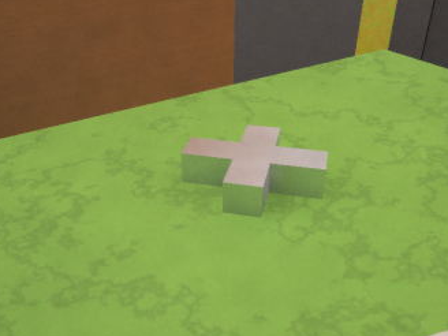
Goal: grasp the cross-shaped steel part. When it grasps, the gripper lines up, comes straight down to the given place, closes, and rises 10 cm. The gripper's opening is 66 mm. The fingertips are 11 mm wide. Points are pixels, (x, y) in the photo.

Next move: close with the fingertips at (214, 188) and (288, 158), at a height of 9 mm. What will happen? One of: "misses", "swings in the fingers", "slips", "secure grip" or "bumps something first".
secure grip
